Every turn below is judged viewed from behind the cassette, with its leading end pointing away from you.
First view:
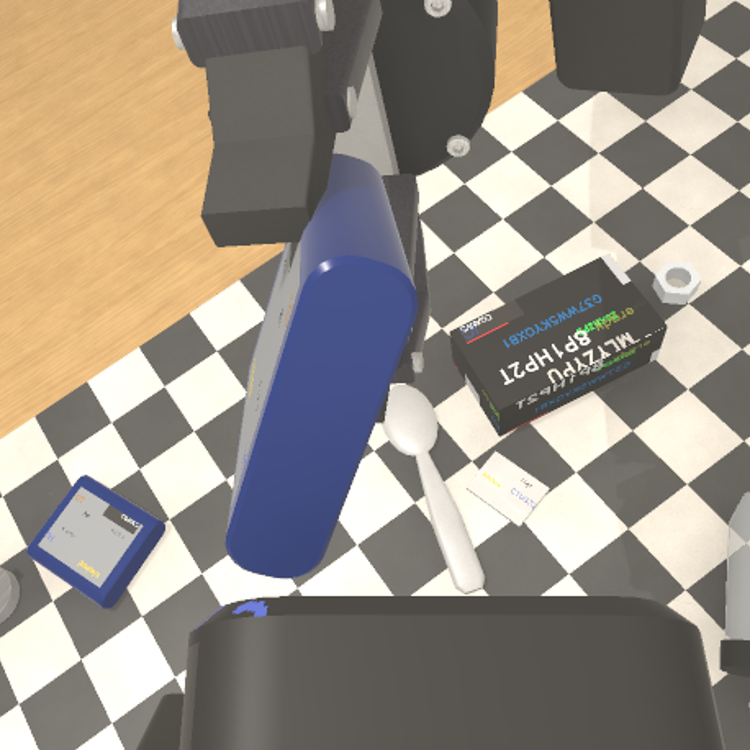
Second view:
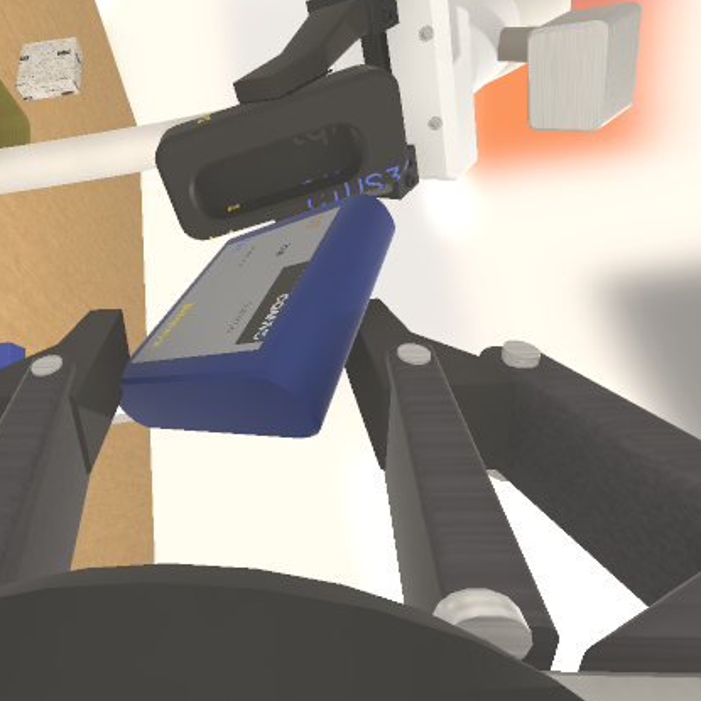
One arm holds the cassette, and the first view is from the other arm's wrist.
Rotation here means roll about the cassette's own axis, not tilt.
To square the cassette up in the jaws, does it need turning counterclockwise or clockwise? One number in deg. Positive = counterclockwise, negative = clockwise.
-33
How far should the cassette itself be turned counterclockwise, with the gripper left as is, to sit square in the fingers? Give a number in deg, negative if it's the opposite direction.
-33
